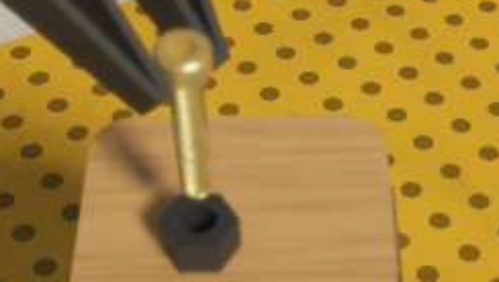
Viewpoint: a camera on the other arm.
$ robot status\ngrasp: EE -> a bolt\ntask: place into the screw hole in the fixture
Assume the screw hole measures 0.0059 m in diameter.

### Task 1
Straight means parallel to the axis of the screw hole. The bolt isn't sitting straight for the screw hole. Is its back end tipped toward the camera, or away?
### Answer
Toward
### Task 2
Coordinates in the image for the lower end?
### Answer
(197,185)
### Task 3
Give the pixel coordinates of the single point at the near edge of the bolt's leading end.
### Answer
(198,198)
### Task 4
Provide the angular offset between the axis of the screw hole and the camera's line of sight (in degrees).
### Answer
42 degrees
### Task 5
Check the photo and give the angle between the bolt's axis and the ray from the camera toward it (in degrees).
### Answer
37 degrees
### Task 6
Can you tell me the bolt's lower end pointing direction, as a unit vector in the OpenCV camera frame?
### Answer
[-0.09, 0.61, 0.78]
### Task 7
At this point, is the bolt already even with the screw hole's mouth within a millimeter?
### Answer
No
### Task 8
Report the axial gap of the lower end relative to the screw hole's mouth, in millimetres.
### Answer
7.2 mm
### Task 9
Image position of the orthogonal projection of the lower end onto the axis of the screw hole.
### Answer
(195,188)
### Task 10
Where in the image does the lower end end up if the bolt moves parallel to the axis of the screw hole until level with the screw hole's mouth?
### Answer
(200,217)
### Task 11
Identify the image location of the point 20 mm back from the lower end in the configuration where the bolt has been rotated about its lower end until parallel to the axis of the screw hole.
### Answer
(187,89)
